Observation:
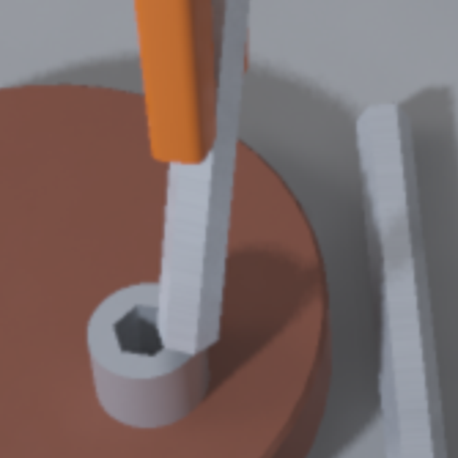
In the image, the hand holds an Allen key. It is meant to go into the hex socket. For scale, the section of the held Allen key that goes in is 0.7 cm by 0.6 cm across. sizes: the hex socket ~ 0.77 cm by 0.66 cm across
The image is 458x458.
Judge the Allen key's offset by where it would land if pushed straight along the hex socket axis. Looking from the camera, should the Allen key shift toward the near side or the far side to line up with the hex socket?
Far side
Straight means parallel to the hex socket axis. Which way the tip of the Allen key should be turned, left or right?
It should be turned to the right.
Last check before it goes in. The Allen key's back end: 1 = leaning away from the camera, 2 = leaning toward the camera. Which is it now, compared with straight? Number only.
1
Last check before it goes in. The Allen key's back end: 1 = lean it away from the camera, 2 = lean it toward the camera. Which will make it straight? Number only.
2
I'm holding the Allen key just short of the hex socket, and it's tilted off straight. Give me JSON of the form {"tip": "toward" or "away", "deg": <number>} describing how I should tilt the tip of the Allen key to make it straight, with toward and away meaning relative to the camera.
{"tip": "away", "deg": 8}
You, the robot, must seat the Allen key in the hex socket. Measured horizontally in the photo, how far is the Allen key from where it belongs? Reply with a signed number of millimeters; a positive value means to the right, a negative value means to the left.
+4.5 mm
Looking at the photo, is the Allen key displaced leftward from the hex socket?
No
